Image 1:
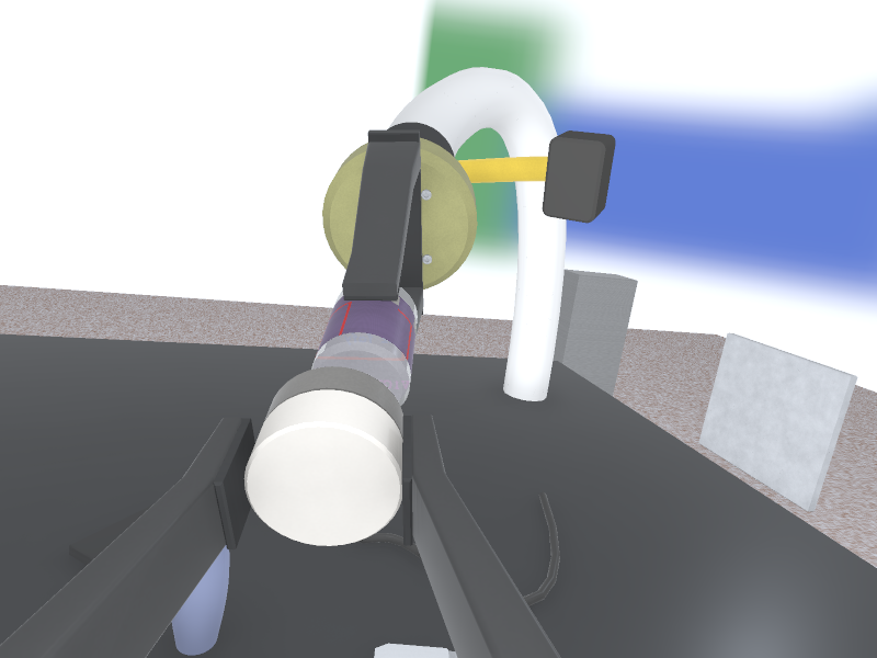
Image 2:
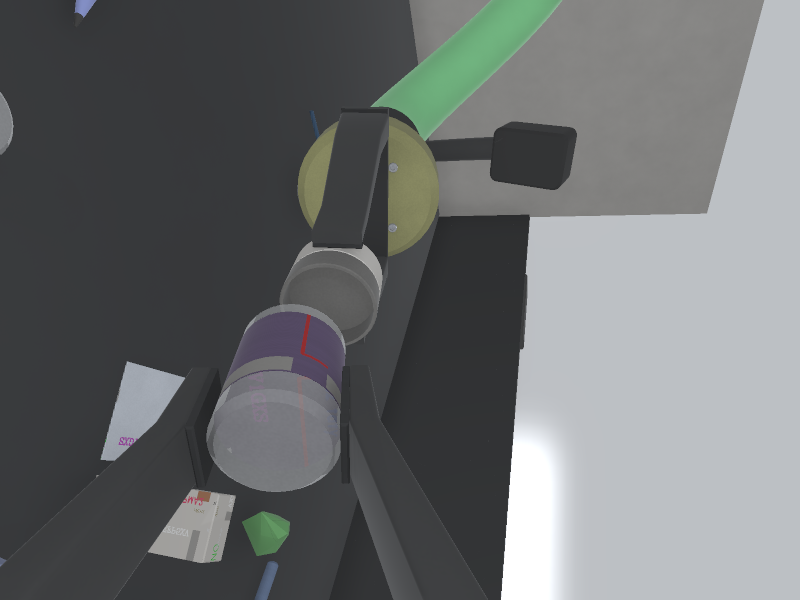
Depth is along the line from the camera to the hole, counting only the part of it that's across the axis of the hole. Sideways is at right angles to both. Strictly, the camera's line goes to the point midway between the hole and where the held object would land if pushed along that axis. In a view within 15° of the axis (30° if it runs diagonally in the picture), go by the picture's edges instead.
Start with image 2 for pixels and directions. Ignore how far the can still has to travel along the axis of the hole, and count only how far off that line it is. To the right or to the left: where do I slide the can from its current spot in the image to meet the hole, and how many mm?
To the right, 6.2 mm
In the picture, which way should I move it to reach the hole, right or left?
right
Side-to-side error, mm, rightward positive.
-6.2 mm
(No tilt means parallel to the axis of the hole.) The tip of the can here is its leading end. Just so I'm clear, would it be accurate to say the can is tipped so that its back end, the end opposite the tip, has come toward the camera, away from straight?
Yes
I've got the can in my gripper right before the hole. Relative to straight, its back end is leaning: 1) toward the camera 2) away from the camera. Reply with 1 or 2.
1
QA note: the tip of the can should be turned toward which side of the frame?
Right
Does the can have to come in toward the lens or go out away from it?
out
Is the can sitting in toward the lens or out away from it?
in
